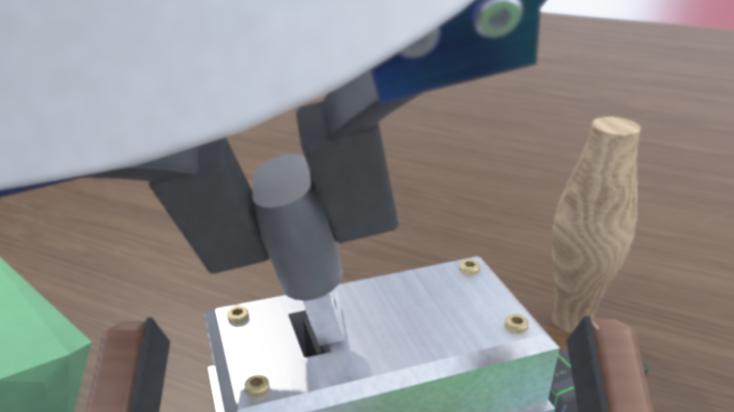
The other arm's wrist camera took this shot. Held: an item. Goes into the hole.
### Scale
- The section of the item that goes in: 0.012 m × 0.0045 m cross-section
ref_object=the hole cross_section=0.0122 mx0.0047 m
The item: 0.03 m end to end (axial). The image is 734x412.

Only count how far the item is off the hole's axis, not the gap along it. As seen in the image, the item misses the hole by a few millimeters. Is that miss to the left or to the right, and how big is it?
To the right, 3.7 mm
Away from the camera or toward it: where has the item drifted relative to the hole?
Away from it
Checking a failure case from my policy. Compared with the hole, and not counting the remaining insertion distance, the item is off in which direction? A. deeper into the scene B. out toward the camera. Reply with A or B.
A
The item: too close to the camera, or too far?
Too far
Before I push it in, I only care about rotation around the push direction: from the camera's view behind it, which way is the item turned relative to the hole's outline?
Clockwise
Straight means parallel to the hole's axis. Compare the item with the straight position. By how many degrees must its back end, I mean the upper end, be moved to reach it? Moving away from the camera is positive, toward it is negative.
+4°
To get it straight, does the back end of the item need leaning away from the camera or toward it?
Away from the camera
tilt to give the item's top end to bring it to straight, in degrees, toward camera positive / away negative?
-4°
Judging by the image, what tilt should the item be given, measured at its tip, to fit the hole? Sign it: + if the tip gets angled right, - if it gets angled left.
-12°
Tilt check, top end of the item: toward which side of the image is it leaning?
Left
